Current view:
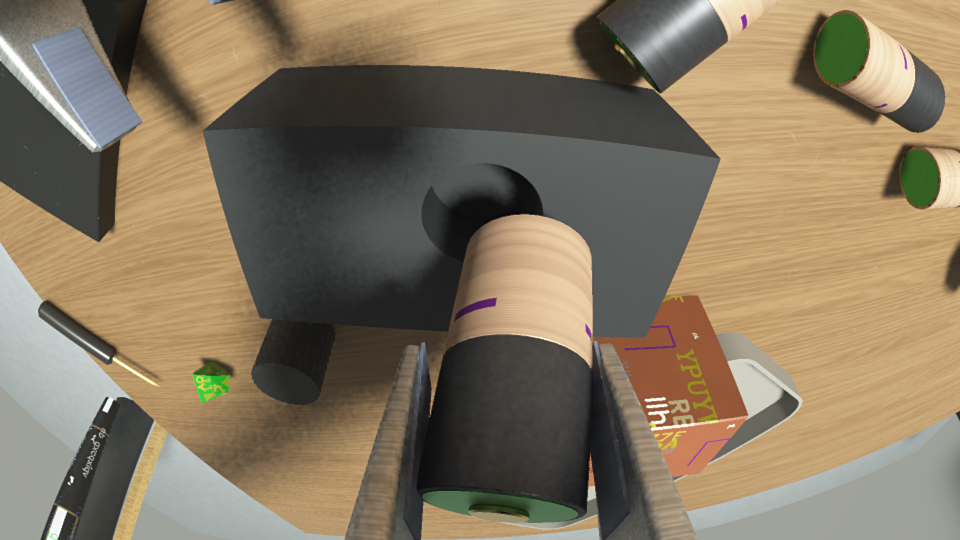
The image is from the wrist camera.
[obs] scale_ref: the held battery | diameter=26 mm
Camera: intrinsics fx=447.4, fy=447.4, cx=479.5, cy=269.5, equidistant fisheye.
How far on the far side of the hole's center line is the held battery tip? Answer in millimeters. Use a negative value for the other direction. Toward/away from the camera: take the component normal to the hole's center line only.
5.1

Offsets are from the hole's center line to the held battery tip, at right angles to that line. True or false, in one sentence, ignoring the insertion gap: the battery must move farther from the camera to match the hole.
False, it must not move farther from the camera.

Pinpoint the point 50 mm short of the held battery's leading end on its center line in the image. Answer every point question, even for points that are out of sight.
(499, 509)

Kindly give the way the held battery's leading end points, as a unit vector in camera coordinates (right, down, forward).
[0.14, -0.76, 0.64]

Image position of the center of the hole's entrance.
(482, 217)

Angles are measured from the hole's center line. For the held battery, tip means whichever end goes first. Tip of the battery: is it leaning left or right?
Right.

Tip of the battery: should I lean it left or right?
Left.

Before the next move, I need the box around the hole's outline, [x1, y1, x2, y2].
[421, 163, 543, 263]

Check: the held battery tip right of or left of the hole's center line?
right

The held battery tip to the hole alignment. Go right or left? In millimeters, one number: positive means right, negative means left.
-9.1

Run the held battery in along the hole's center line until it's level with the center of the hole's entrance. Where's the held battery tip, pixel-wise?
(525, 233)

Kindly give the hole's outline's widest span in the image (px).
121 px

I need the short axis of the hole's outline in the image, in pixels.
100 px

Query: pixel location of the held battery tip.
(528, 259)

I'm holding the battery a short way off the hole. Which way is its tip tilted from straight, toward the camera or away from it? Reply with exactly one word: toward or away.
toward

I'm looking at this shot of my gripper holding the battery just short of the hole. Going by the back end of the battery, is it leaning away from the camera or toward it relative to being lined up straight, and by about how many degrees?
Away from the camera, 8°

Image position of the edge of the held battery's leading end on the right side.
(591, 262)

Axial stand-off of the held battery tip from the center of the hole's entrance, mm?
9.2 mm

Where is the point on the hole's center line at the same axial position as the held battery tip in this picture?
(482, 243)
